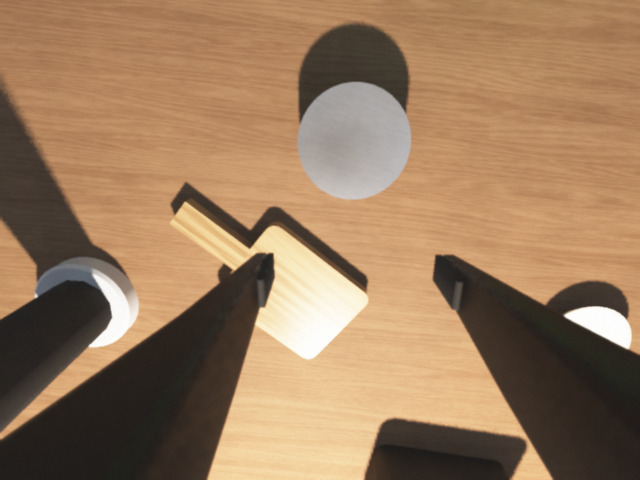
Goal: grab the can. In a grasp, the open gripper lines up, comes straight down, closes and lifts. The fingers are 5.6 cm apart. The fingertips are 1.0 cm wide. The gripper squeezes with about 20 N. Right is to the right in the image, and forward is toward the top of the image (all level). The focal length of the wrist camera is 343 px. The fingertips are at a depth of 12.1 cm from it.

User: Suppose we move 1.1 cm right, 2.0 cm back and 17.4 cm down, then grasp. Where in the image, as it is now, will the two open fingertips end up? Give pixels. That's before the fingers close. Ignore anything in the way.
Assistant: (317, 205) and (383, 206)

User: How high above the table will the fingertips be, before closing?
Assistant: 1.7 cm

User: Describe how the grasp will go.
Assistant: The fingers miss it, and close on air.
